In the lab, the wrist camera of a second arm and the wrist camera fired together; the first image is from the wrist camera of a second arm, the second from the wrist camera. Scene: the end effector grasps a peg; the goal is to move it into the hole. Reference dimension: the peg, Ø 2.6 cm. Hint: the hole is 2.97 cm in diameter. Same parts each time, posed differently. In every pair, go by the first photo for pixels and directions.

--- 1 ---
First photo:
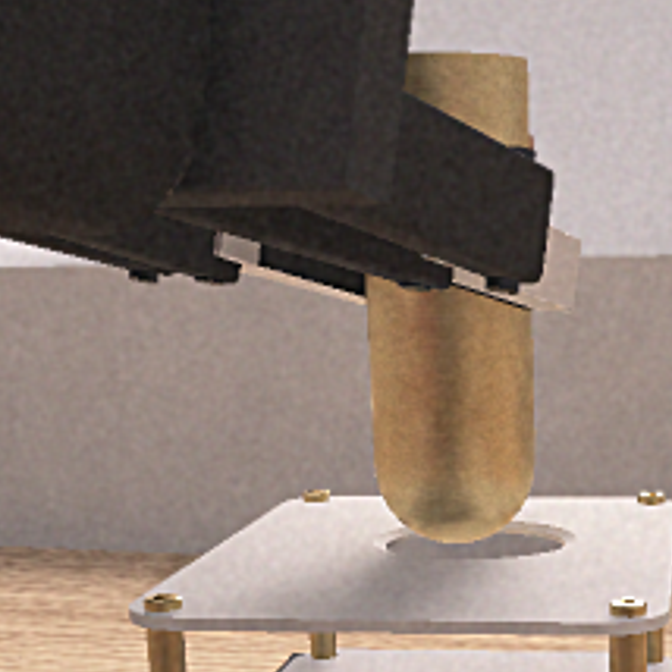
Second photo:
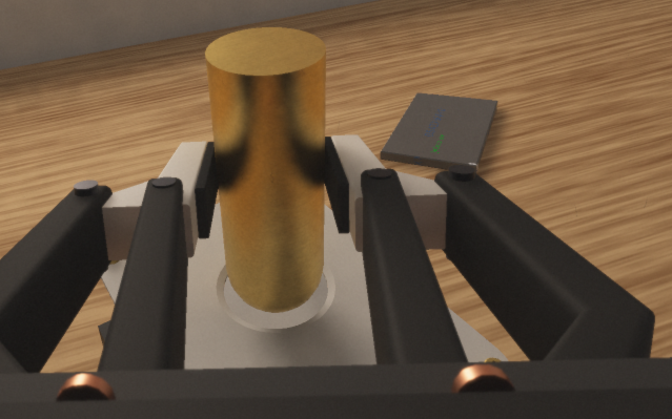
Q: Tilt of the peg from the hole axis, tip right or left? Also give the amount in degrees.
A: right, 0.2 degrees
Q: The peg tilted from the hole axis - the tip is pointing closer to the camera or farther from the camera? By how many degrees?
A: farther, 0.5 degrees
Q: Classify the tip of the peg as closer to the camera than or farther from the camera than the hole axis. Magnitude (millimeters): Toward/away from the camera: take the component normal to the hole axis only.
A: closer, 3.6 mm
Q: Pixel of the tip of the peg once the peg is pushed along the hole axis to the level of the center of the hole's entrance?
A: x=457, y=543
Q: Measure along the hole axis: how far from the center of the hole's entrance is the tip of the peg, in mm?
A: 0.4 mm

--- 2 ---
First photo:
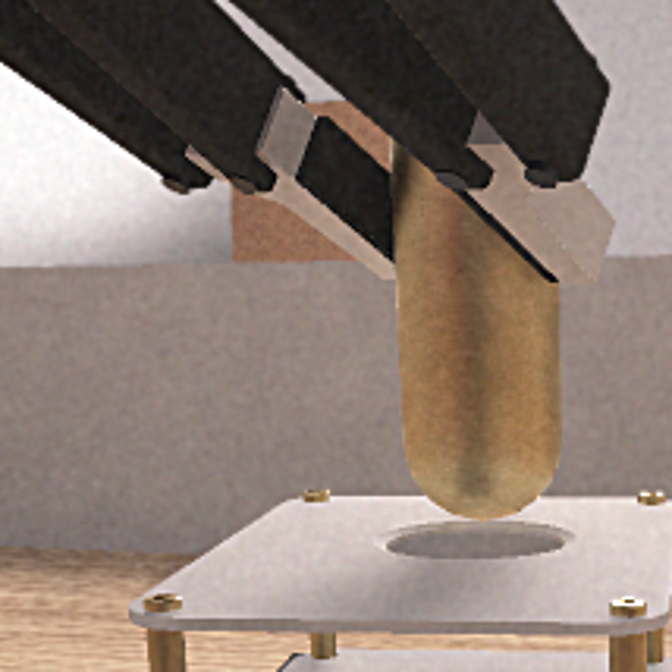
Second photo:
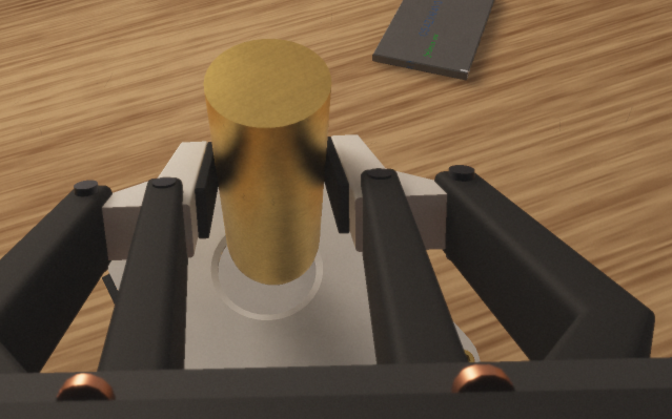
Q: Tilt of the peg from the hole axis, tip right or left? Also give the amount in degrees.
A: right, 0.3 degrees
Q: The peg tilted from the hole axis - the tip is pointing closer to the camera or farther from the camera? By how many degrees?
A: farther, 1.0 degrees
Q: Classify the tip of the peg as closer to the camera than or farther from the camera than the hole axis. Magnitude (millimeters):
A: closer, 1.5 mm
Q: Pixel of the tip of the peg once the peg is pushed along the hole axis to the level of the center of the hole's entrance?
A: x=485, y=540
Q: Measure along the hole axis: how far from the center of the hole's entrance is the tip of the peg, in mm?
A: 3.8 mm

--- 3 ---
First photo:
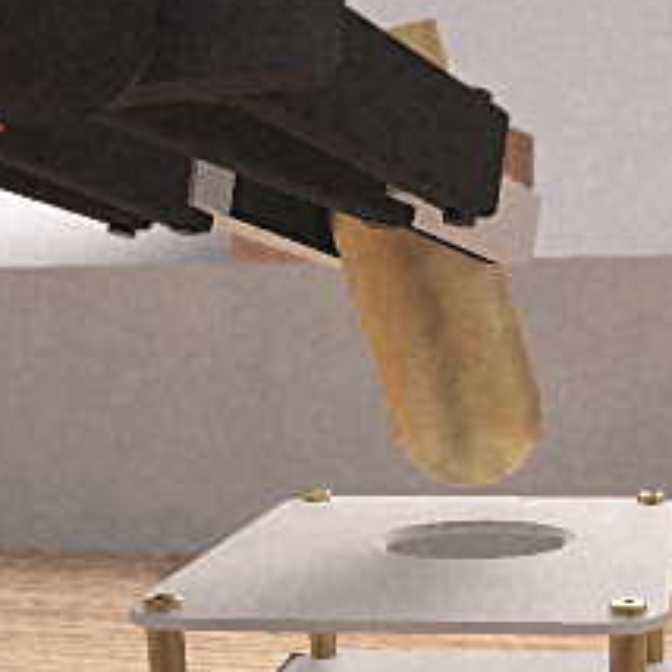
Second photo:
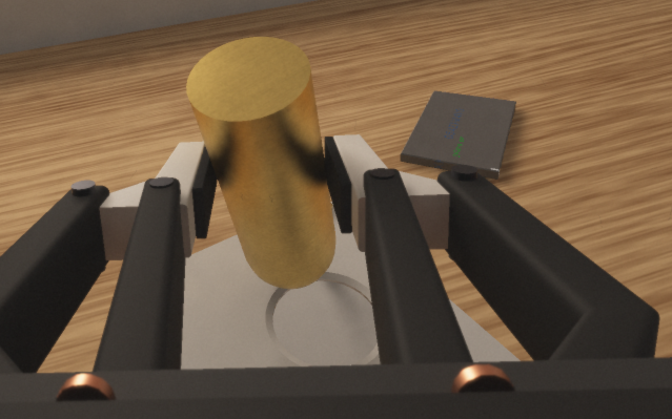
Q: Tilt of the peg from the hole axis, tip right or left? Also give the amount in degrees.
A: right, 14.9 degrees
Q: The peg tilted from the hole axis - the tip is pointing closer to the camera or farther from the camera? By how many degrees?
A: farther, 4.3 degrees
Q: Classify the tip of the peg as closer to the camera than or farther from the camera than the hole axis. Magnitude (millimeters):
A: farther, 15.2 mm
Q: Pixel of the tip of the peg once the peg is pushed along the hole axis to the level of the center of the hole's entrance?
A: x=489, y=521
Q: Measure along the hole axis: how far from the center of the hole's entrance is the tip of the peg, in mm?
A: 7.2 mm

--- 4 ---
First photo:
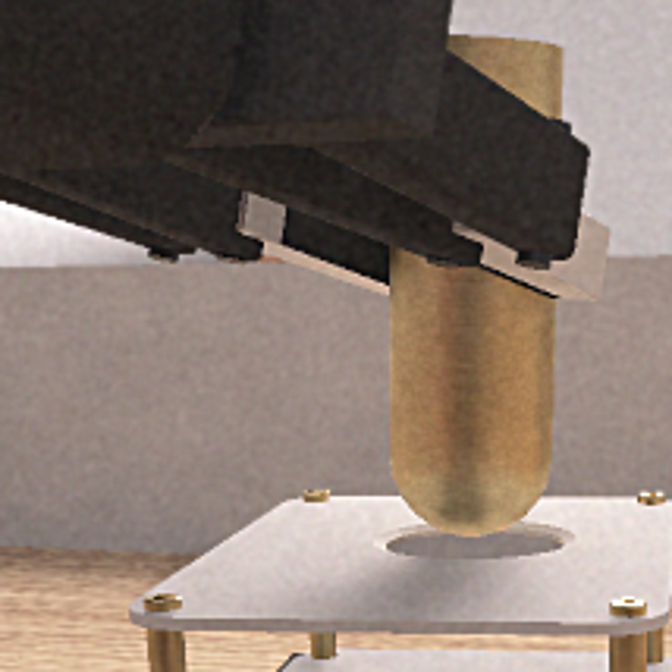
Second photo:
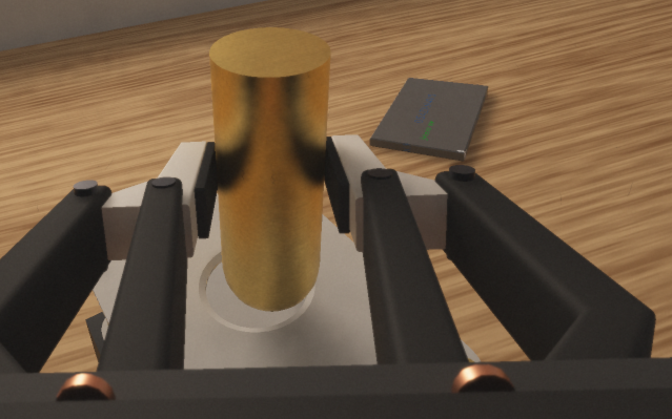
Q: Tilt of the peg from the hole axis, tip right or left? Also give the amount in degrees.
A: left, 2.3 degrees
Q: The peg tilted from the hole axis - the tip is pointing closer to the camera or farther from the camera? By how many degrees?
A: farther, 0.3 degrees
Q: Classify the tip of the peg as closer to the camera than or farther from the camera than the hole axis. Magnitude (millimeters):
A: closer, 7.4 mm
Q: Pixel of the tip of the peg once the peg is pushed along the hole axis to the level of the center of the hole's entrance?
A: x=470, y=547
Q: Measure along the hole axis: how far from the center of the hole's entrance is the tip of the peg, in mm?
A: 2.3 mm
